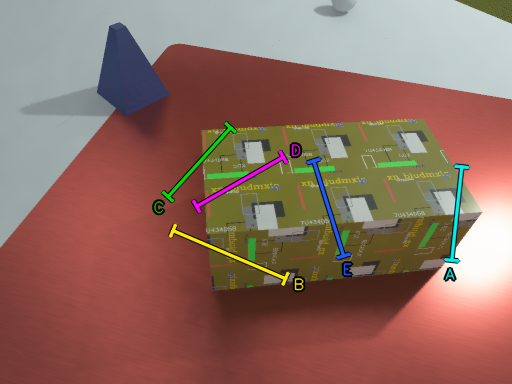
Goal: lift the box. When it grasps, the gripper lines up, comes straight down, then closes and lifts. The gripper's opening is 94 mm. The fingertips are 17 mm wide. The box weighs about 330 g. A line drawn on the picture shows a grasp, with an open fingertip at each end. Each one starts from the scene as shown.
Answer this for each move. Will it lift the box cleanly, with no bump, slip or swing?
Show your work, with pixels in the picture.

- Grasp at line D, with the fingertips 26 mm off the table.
Open fingertips: [196, 206] and [283, 157]
Way in: clear.
The fingers overlap it by 47 mm from their tips.
They meet a corner or a slope.
That's too steep for friction to hold.
Answer: No

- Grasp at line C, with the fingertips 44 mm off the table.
Open fingertips: [167, 196] and [230, 127]
Way in: clear.
The fingers overlap it by 29 mm from their tips.
They meet a corner or a slope.
That's too steep for friction to hold.
Answer: No
